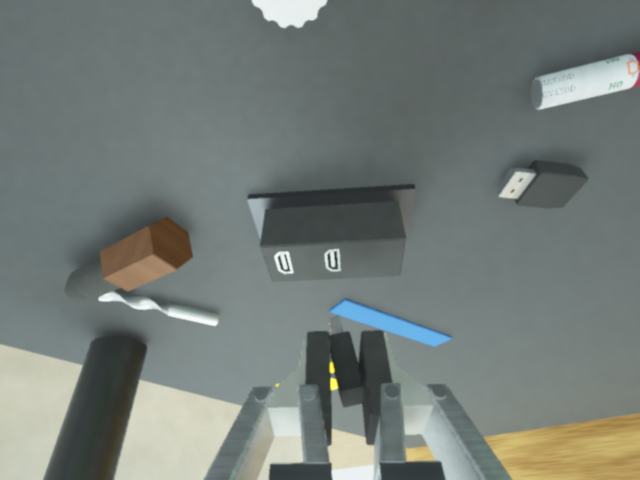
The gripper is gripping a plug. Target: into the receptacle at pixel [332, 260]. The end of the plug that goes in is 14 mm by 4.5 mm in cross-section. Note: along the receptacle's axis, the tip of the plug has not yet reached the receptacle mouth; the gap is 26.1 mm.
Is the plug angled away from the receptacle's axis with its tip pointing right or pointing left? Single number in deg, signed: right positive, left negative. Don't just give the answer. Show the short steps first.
Tip at (335, 324)
30 mm back along its center line: (352, 396)
If it were straight, that would be at (337, 399)
The difference has a component of 14.9 px right
At about 2.74 px/mm, that's 14.9 / 2.74 = 5.4 mm
Its rear end leans asin(5.4 / 30) = 10° that way, so its tip points left
So: -10
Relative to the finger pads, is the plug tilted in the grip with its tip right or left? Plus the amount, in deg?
10° left
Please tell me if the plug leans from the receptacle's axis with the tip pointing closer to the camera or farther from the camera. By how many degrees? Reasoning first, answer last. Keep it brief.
If it were straight, the plug would be seen about 63° from end-on
It's seen about 60° from end-on
Its rear end leans 63 - 60 = 3° closer to the camera, so its tip points farther from the camera
So: 3° farther
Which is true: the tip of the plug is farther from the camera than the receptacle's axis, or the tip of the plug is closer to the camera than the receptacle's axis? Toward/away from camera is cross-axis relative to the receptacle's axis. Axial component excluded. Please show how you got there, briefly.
Tip at (335, 324), receptacle at (332, 260)
Gap along the axis ≈ 26.1 mm
Pushed straight in, it lands at (333, 273)
Its miss has a component of 12.8 px farther from the camera
Scale that way ≈ 1.27 px/mm
Offset = 12.8 / 1.27 = 10.1 mm
So: farther
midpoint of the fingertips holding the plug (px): (344, 348)
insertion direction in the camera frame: [0.00, -0.76, 0.65]
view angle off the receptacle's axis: 53°
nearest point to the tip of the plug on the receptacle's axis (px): (334, 312)
